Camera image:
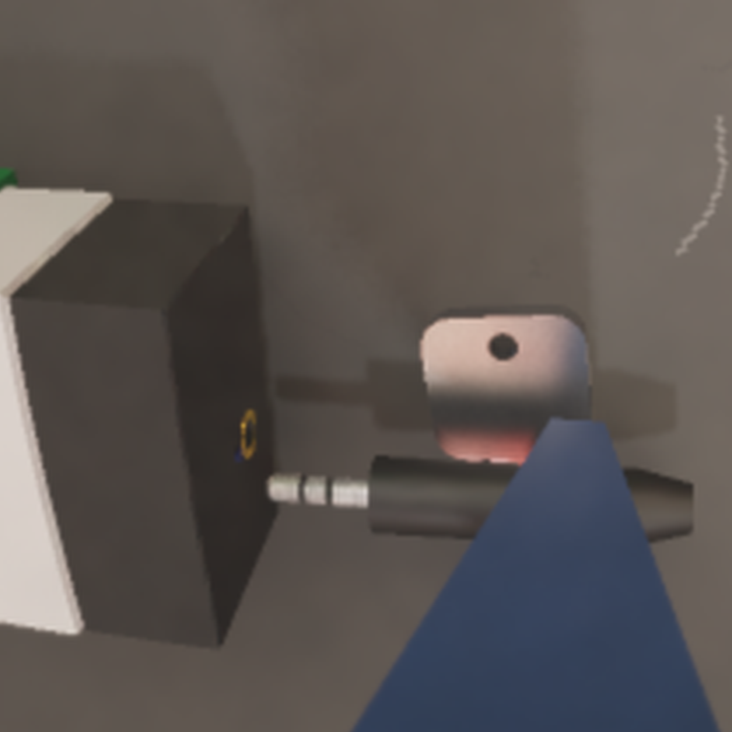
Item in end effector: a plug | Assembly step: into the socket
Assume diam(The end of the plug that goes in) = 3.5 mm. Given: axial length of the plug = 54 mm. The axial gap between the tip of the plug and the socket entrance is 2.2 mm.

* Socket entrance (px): [248, 433]
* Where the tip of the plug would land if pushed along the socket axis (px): [254, 485]
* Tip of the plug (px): [270, 486]

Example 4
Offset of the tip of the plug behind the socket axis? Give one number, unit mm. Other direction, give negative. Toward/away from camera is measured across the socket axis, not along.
4.1

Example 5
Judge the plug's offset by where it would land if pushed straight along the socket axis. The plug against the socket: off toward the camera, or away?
away

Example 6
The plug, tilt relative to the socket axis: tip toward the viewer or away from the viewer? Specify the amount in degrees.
0°

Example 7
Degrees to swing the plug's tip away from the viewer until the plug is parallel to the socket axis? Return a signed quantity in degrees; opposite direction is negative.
0

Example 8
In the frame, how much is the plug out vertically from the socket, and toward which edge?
6.4 mm, toward the bottom edge

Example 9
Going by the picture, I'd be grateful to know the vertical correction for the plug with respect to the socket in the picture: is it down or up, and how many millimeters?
Up, 6.4 mm
